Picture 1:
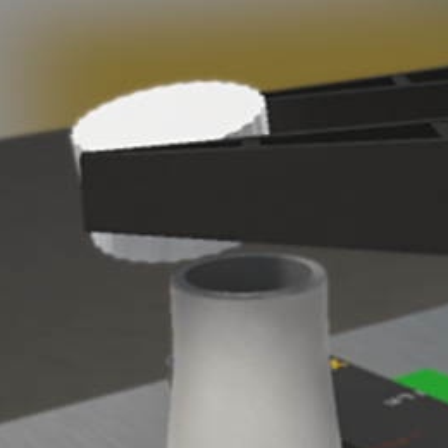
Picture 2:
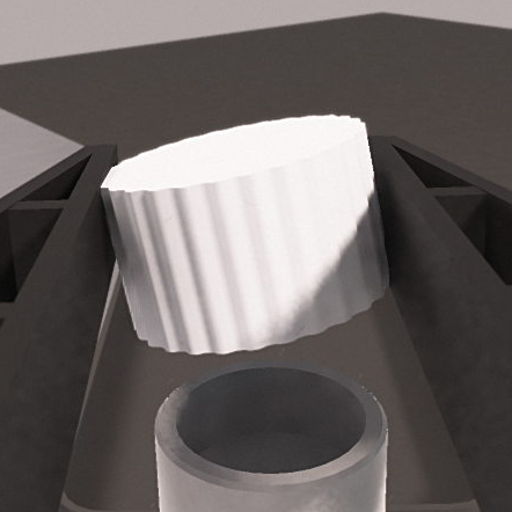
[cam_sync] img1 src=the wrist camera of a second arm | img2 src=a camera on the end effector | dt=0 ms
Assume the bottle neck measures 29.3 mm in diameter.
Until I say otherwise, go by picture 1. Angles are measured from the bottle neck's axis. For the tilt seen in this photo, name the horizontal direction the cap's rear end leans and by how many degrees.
Left, 6.0°

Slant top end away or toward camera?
away

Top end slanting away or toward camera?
toward

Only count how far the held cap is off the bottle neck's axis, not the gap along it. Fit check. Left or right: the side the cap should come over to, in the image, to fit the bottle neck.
Right

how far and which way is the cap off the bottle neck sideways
11.5 mm left
